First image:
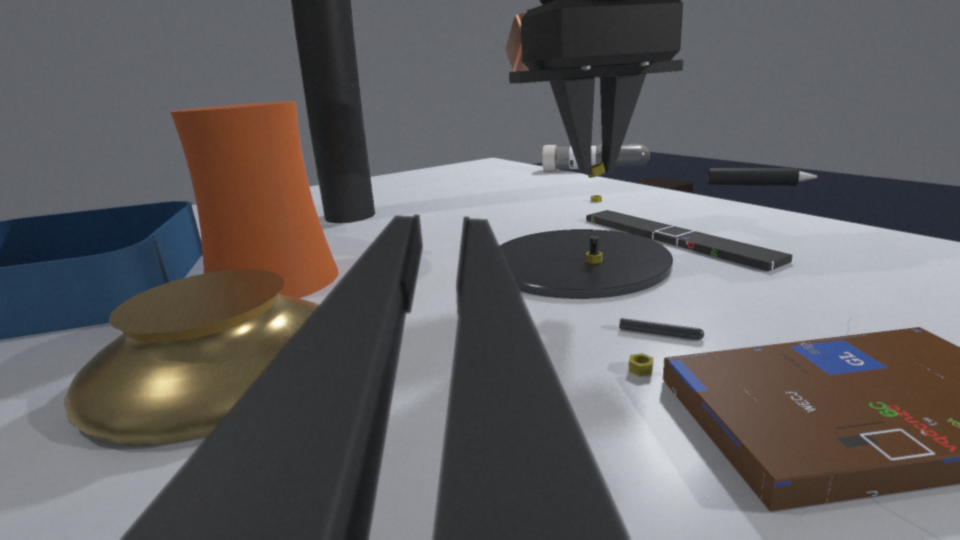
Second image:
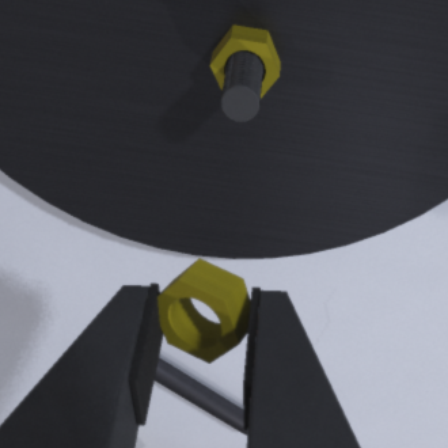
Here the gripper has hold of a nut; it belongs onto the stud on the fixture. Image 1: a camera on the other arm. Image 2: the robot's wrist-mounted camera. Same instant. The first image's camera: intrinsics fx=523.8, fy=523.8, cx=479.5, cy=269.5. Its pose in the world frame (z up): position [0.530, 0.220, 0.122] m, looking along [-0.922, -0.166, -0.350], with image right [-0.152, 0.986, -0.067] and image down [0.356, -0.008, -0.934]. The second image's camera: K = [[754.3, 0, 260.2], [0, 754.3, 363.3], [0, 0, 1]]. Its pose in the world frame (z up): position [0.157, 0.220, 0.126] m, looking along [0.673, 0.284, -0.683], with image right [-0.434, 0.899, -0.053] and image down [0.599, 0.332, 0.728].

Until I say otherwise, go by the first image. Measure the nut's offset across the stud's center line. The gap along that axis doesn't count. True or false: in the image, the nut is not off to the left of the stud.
True

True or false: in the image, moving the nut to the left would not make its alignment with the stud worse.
True

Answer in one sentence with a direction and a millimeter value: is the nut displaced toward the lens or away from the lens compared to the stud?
It is displaced 3 mm toward the lens.

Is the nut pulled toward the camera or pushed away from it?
pulled

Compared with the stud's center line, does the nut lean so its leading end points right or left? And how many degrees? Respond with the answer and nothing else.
Right, 21 degrees

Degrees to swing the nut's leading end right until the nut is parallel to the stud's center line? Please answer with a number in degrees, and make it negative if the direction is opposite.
-21

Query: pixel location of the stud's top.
[594, 237]

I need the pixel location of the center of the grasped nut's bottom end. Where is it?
[597, 174]

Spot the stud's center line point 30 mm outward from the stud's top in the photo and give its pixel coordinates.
[594, 189]

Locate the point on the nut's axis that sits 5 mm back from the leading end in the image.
[594, 166]

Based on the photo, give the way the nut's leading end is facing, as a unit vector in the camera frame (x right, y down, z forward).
[0.43, 0.85, 0.31]

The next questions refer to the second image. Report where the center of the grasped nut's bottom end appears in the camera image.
[215, 299]

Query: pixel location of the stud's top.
[239, 104]

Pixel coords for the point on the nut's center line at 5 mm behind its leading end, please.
[195, 322]

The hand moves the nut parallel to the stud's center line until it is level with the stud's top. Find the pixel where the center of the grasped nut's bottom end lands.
[239, 123]

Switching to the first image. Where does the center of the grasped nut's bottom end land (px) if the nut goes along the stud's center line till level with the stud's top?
[596, 238]
